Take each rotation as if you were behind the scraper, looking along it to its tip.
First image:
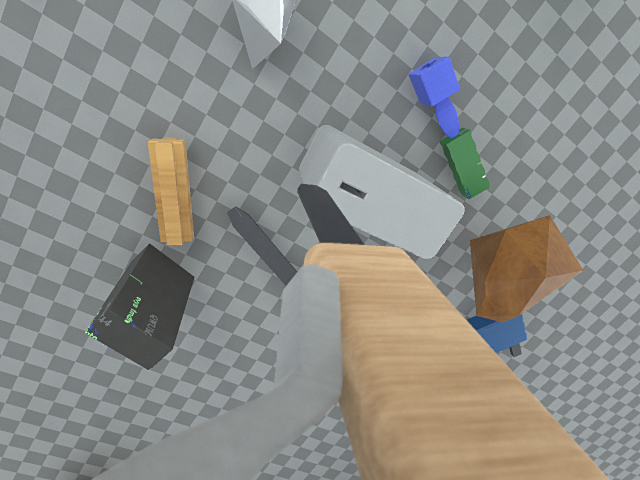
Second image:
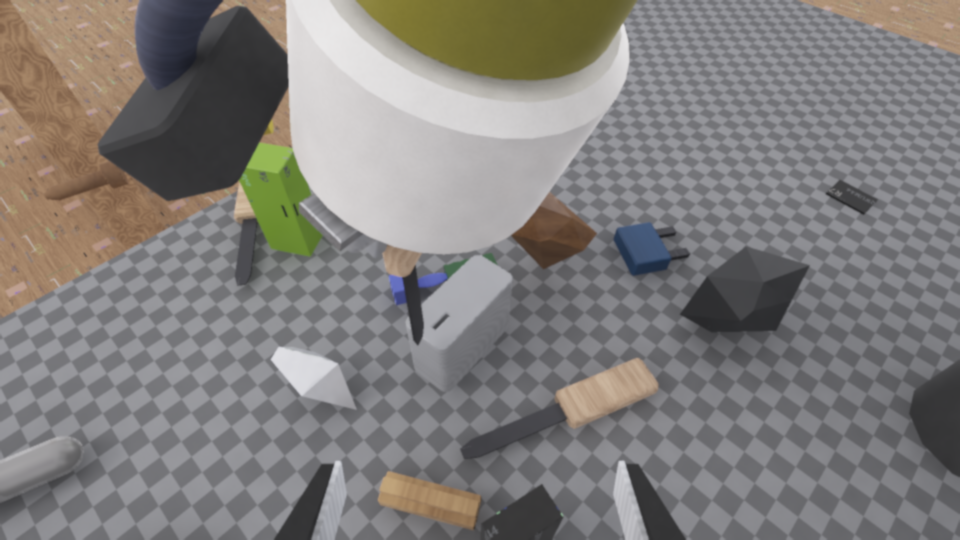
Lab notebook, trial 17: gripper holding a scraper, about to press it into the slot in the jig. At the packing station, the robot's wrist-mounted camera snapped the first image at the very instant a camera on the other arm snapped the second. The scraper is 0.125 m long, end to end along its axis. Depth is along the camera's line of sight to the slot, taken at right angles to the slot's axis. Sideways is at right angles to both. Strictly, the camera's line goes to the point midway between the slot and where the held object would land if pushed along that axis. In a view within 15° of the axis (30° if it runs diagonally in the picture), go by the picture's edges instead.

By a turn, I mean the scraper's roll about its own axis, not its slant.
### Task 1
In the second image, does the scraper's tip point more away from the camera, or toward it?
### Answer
away
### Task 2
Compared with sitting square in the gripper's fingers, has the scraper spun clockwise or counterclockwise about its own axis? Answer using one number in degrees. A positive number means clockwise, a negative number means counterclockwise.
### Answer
-20
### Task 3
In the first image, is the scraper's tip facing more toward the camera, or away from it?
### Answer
away
